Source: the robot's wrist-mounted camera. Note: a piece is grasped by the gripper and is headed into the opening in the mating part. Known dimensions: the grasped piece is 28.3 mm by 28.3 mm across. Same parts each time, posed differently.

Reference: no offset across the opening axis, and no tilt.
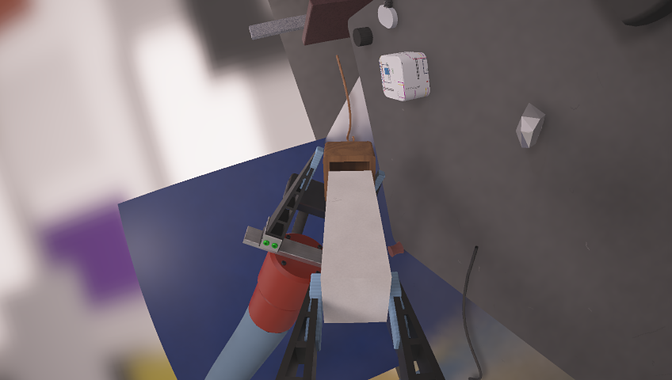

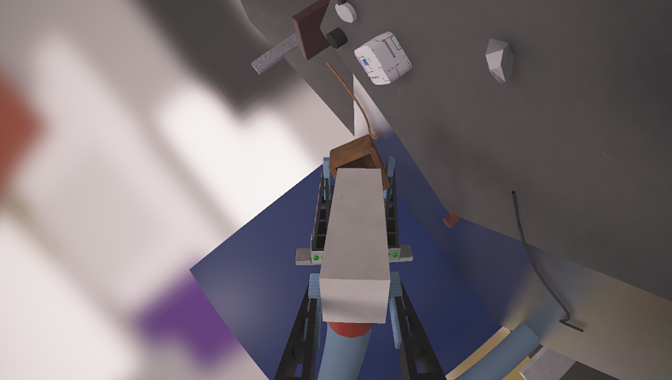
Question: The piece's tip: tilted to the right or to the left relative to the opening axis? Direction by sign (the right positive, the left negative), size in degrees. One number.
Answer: 4
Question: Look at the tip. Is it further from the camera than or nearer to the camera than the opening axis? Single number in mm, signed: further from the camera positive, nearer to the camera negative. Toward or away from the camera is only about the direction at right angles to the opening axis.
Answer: -5
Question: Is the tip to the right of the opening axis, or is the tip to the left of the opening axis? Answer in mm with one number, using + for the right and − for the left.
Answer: -2
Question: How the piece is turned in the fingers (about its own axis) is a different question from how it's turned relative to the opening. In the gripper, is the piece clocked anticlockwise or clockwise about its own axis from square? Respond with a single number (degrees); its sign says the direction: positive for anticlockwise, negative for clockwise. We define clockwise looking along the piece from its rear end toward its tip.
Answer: 0
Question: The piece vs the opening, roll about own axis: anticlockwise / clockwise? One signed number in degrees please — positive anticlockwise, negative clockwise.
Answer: -24
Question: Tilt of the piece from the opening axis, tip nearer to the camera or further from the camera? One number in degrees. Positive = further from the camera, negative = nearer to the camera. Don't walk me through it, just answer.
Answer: -1
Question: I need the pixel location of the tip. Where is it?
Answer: (359, 187)

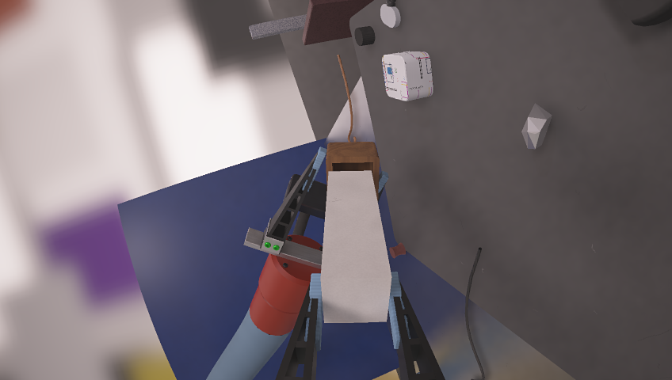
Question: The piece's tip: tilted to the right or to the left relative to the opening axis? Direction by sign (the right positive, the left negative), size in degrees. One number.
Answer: 0
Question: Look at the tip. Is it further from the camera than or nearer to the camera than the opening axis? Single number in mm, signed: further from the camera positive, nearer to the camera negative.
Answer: 1
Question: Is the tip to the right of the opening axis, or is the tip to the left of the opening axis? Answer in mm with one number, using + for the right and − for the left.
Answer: -2
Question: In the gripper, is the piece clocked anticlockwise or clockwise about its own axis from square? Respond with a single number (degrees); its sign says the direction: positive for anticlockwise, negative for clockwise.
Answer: 0
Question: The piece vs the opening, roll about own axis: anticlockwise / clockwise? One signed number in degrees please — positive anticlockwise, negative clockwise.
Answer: 0
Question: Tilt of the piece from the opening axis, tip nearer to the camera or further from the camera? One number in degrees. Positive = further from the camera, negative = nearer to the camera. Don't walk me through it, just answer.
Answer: 0
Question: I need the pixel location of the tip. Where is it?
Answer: (350, 189)

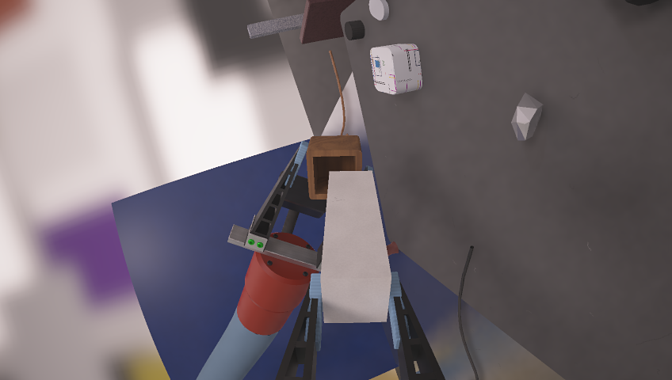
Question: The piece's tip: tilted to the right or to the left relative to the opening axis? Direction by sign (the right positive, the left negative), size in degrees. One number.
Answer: 0
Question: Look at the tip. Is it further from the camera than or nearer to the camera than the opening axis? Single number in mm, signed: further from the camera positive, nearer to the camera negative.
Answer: 8
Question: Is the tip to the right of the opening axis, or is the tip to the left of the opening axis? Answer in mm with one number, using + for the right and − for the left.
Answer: 11
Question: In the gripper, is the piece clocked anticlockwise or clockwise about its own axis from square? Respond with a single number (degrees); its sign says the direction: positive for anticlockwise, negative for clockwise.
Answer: 0
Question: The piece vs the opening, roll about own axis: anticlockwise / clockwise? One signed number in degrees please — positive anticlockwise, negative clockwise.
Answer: 0
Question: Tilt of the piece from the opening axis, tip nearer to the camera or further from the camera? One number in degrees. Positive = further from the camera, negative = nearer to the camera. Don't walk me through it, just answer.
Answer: 0
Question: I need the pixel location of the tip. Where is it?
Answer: (350, 189)

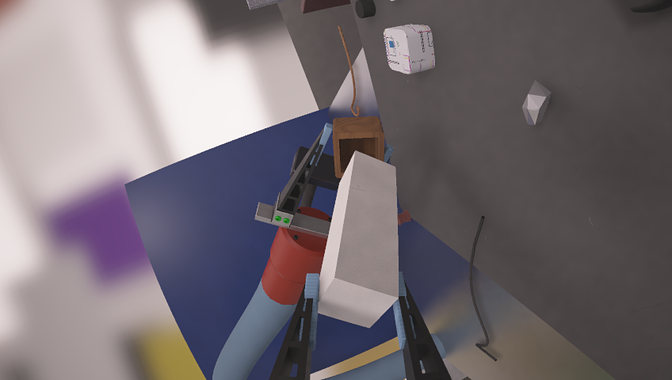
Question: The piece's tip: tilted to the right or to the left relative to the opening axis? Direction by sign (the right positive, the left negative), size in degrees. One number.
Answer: 7
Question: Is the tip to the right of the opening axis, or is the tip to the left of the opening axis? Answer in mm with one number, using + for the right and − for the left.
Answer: 4
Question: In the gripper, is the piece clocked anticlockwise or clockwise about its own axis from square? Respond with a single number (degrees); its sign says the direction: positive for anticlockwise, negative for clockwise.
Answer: -22
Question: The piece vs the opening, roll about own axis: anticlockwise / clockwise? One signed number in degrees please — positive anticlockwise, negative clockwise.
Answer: -24
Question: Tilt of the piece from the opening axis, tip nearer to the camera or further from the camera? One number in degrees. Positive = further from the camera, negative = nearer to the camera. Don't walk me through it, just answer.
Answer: -1
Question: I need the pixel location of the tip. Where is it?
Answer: (366, 175)

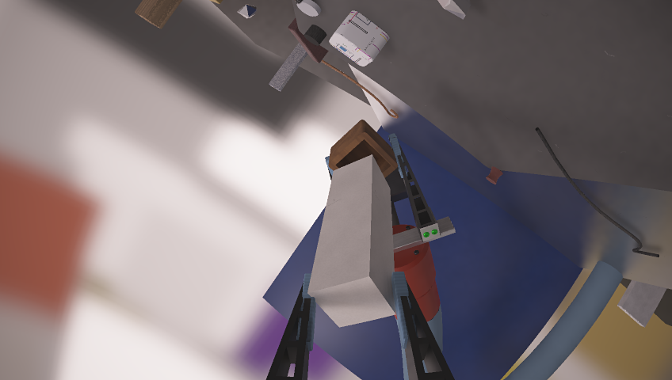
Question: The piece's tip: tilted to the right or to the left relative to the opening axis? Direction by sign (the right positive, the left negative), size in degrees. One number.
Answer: 4
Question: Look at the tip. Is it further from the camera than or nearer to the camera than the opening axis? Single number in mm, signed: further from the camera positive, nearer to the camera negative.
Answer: 1
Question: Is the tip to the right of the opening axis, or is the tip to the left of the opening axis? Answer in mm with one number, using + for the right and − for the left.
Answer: -2
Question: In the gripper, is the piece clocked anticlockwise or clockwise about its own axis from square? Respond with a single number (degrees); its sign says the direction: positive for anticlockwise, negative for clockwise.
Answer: 27
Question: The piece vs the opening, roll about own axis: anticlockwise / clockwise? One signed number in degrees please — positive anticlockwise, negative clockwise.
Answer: -17
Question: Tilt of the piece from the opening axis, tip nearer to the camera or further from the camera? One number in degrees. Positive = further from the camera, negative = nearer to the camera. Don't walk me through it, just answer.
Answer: -4
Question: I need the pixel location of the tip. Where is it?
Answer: (362, 179)

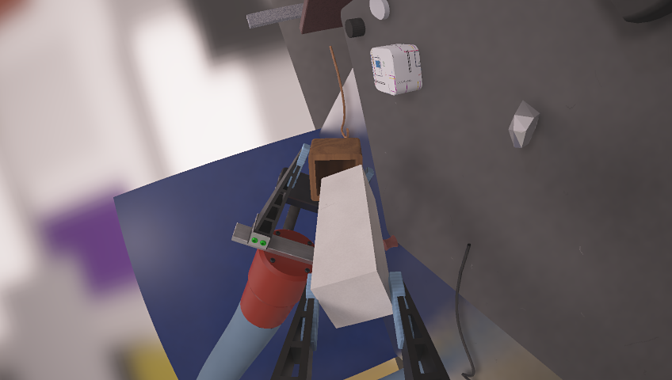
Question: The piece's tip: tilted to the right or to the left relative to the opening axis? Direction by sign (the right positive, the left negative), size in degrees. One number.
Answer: 0
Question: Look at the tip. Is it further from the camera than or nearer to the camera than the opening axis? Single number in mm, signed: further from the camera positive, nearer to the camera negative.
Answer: 3
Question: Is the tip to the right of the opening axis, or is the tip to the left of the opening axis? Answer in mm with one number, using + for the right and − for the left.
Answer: 9
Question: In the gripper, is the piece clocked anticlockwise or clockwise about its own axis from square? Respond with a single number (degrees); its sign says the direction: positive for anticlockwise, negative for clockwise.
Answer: 20
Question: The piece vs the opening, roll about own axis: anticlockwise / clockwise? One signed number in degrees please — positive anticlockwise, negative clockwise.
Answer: 20
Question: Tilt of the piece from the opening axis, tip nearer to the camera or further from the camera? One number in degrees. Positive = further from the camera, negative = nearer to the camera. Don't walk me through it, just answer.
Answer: 2
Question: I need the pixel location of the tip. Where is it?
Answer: (348, 189)

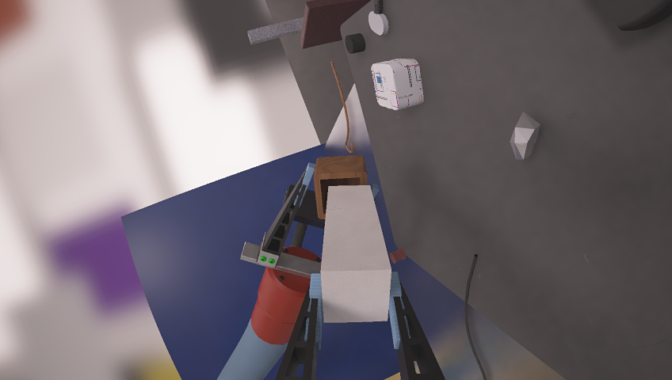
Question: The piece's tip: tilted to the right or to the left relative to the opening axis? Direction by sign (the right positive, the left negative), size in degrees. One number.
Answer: 0
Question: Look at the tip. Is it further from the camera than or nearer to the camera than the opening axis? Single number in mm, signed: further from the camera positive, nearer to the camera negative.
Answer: 2
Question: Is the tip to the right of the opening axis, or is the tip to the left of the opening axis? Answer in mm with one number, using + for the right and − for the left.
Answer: 5
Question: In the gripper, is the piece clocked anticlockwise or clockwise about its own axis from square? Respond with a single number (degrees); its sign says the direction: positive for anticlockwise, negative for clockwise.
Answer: 0
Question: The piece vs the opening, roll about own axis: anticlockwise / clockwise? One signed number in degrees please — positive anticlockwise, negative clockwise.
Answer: -2
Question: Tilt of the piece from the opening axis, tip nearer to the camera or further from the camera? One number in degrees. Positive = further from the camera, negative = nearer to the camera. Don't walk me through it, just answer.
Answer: 8
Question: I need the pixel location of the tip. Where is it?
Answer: (349, 204)
